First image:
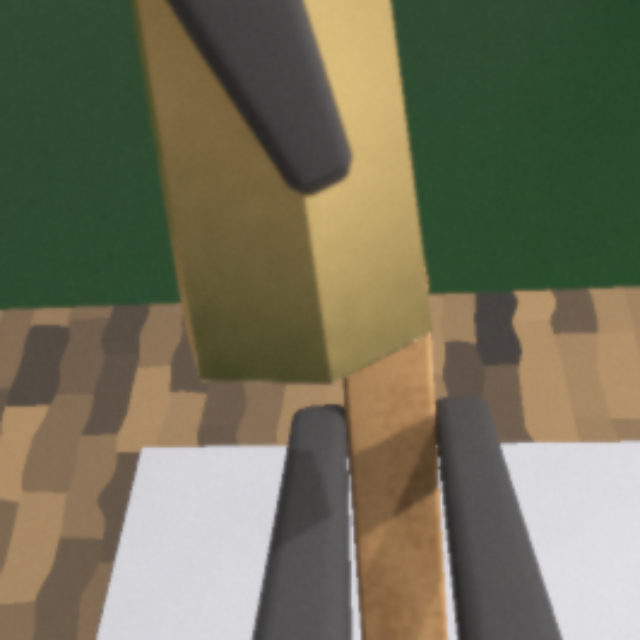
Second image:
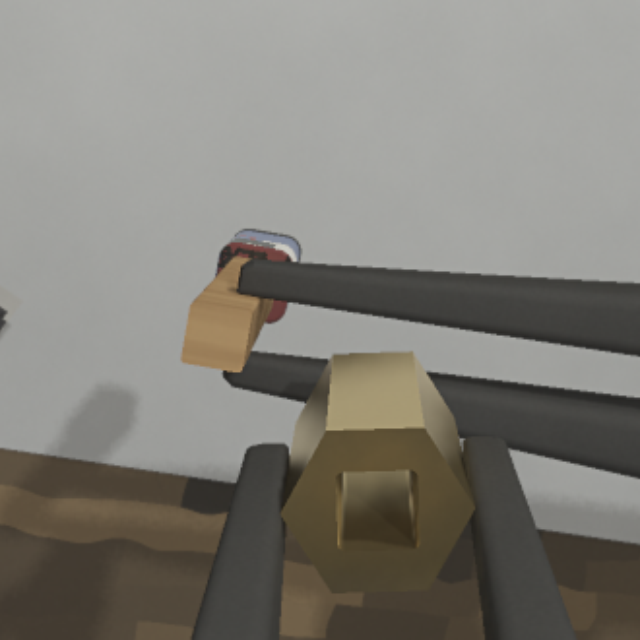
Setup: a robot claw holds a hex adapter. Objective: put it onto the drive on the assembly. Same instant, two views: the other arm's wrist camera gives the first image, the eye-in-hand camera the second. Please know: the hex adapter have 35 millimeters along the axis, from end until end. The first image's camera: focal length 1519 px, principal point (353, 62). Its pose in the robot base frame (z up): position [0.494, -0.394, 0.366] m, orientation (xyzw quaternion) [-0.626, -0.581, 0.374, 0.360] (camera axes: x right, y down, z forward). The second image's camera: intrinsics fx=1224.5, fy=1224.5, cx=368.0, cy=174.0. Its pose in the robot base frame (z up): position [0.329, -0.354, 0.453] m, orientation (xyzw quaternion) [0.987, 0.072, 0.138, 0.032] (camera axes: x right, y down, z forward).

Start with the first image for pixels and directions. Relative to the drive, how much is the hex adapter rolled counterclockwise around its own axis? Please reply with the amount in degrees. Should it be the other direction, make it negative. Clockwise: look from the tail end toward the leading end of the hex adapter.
12
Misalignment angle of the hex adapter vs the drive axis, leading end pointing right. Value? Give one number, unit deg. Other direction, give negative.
4
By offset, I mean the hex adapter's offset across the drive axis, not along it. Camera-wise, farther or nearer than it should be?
Nearer
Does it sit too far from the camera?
No.
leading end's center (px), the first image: (306, 334)
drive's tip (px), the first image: (381, 276)
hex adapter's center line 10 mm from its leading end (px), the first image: (290, 228)
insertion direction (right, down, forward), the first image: [0.06, 0.98, 0.21]
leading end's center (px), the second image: (374, 419)
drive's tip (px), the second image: (216, 337)
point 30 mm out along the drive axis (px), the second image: (187, 380)
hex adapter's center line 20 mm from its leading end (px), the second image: (376, 466)
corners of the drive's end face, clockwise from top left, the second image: (190, 301), (252, 312), (241, 373), (180, 362)
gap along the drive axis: 0.0044 m
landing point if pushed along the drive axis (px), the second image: (374, 411)
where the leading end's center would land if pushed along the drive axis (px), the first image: (309, 380)
